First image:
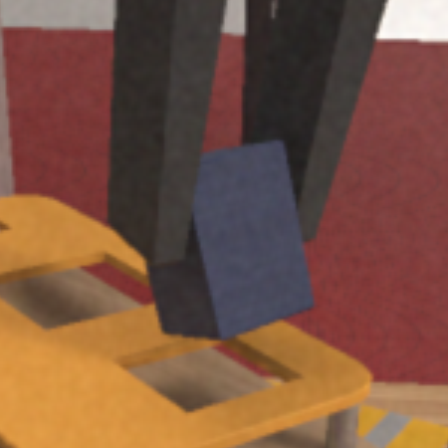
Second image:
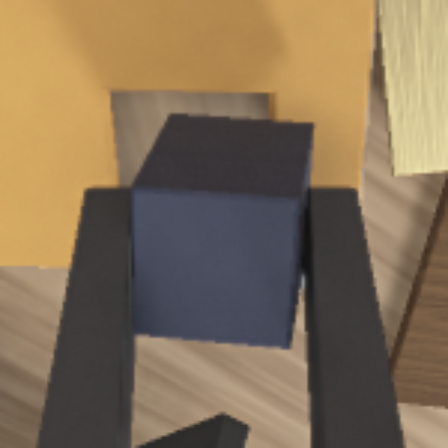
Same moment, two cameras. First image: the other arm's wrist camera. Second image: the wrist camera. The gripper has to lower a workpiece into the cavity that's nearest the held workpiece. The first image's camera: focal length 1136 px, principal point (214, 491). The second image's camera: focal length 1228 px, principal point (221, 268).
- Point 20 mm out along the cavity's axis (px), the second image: (179, 263)
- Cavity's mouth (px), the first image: (206, 368)
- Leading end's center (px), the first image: (237, 322)
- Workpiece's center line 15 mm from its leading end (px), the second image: (224, 231)
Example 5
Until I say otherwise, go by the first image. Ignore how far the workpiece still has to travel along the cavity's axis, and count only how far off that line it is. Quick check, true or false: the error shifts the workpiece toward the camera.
False
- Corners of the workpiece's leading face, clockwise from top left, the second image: (174, 115), (310, 125), (302, 251), (172, 240)
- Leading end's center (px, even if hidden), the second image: (239, 184)
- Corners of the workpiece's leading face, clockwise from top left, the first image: (166, 334), (250, 305), (311, 309), (222, 341)
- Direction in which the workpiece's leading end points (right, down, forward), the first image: [0.22, 0.92, 0.33]
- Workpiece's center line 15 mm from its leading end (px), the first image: (216, 228)
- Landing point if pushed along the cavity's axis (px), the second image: (241, 155)
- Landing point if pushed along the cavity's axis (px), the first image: (236, 356)
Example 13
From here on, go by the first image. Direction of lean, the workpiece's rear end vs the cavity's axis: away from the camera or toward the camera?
Away
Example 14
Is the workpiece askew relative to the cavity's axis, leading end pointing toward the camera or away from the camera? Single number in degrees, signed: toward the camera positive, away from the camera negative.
12
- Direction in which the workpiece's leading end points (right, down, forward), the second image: [0.13, -0.42, 0.90]
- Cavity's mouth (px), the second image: (190, 160)
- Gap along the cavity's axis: 6 mm
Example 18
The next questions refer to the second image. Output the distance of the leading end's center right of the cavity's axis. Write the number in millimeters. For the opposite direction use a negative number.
6
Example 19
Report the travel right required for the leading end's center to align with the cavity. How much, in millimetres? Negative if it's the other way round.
-6
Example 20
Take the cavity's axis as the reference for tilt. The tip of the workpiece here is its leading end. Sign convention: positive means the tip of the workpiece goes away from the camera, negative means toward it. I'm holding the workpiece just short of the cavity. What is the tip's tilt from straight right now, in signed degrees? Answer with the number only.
17
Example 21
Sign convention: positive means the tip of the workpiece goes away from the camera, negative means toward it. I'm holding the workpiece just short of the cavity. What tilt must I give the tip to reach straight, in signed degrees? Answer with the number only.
-17
